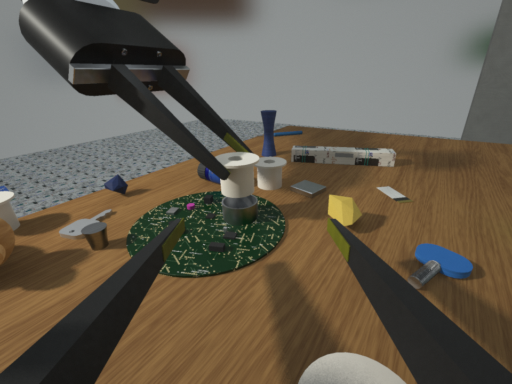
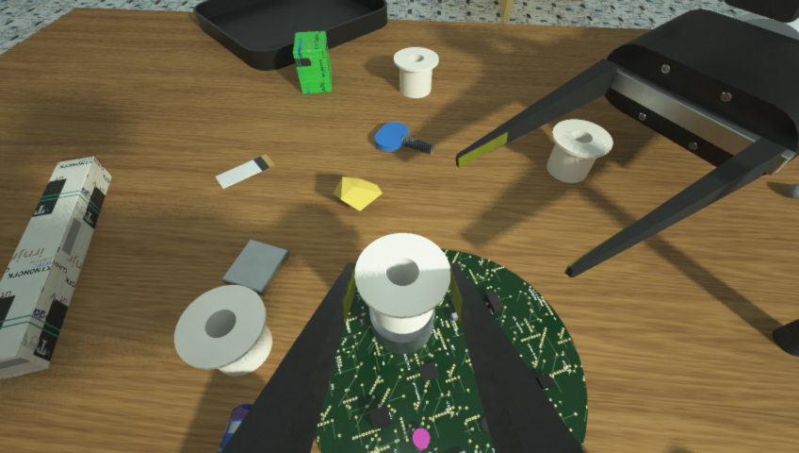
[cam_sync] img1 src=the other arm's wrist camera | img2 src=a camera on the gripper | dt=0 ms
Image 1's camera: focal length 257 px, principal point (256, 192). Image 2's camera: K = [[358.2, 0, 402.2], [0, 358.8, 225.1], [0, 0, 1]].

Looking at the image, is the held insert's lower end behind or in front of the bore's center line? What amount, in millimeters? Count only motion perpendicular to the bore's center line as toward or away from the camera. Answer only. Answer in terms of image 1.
0 mm
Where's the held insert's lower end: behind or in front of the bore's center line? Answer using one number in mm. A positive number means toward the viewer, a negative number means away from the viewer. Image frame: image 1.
0
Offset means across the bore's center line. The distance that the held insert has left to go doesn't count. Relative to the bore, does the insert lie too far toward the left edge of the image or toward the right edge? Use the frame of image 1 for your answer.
It lies too far toward the left edge.
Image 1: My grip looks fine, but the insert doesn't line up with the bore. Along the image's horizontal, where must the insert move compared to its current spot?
To the right of it.
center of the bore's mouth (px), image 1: (239, 200)
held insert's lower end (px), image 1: (237, 190)
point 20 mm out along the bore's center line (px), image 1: (238, 178)
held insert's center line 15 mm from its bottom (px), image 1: (236, 174)
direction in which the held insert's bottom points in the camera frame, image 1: [0.03, 0.91, 0.41]
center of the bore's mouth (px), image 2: (402, 310)
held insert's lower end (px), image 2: (402, 304)
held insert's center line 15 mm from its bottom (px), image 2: (402, 287)
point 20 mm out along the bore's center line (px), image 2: (402, 290)
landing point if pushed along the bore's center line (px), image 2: (402, 312)
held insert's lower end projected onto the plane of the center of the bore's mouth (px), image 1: (238, 200)
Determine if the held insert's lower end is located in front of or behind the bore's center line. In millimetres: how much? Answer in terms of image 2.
1 mm in front
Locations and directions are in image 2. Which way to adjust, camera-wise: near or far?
Far.
